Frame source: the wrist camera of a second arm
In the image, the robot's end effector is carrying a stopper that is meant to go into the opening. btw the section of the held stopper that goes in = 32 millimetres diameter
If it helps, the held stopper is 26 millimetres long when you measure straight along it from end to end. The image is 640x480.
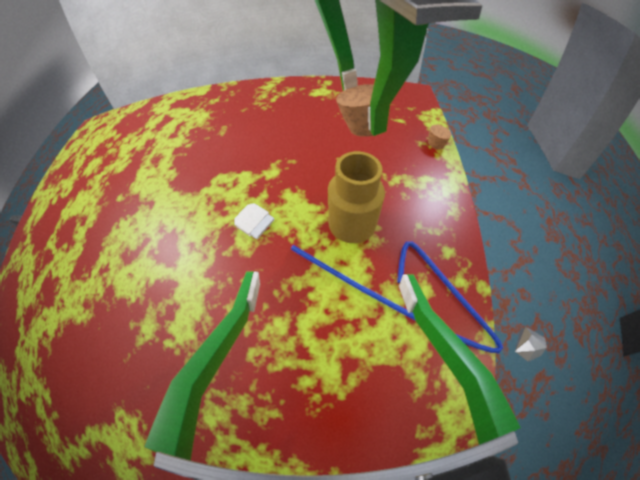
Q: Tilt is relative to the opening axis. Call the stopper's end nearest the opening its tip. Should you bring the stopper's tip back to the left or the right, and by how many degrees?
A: The left, 15°
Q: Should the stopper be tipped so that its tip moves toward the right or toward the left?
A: Its tip should move toward the left.
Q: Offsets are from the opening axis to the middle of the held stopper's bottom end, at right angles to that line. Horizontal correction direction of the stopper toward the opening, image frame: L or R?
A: L
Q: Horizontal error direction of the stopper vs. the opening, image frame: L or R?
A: R
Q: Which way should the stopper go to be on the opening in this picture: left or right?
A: left
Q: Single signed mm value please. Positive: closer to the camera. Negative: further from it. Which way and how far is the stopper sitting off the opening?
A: 4
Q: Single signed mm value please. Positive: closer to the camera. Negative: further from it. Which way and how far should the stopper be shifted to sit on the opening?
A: -4
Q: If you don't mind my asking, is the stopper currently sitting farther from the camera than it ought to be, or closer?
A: closer
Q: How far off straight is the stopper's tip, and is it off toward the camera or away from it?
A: 4°, toward the camera
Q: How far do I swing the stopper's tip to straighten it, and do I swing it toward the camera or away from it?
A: 4°, away from the camera
